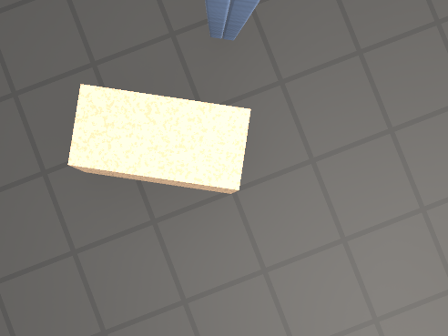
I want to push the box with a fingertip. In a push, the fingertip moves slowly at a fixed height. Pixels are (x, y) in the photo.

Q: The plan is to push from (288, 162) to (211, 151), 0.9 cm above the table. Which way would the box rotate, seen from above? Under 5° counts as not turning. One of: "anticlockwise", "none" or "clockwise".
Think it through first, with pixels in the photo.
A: In the photo, it goes mostly left.
The center of mass is at (161, 143).
The push's line passes through the center of mass.
Pushing left, through the center of mass, slides it with almost no turn.
Answer: none
